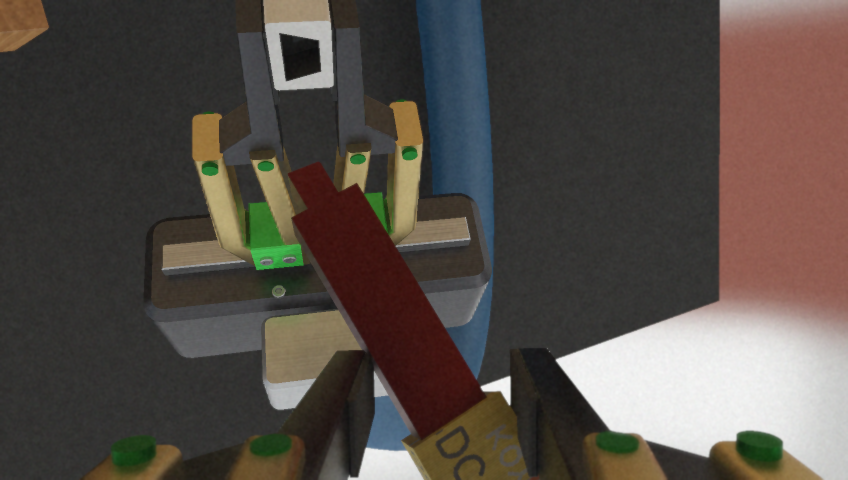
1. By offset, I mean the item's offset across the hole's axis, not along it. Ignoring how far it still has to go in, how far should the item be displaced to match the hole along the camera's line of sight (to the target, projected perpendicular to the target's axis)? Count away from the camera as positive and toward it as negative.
+1.2 mm
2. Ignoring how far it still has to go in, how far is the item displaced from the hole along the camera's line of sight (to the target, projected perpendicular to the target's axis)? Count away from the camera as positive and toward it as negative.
-1.2 mm
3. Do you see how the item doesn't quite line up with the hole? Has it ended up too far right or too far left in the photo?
It's ended up too far left.
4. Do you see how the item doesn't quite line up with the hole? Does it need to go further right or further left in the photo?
It needs to go further right.
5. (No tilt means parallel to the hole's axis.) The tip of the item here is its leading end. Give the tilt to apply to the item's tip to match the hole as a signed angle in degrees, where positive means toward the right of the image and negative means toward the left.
+24.5°
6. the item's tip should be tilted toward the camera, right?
no
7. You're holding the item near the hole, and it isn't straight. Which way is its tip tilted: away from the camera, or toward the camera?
toward
